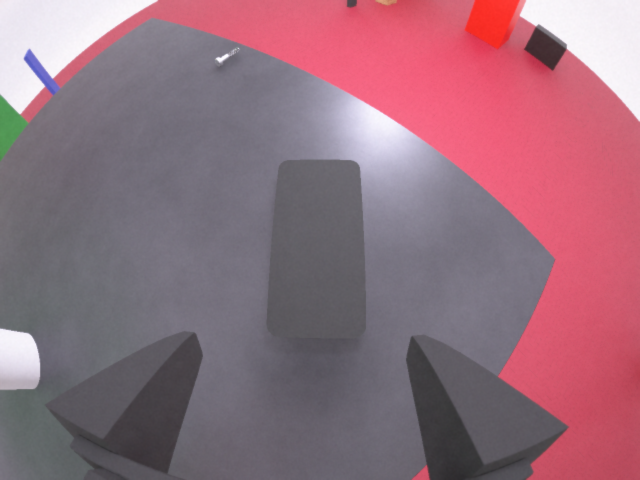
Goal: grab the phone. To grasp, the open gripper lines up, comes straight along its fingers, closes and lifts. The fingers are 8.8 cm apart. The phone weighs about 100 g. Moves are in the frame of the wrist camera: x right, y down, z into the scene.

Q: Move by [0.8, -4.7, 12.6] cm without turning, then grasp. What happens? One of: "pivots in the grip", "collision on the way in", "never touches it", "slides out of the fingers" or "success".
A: success

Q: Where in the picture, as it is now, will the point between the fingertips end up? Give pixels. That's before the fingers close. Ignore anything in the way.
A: [320, 236]

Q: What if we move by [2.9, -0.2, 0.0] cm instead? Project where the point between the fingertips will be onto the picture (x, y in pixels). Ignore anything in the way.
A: [372, 344]

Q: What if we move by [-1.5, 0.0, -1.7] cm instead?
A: [255, 367]

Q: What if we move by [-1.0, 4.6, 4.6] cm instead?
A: [291, 386]

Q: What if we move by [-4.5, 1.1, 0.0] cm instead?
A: [200, 366]
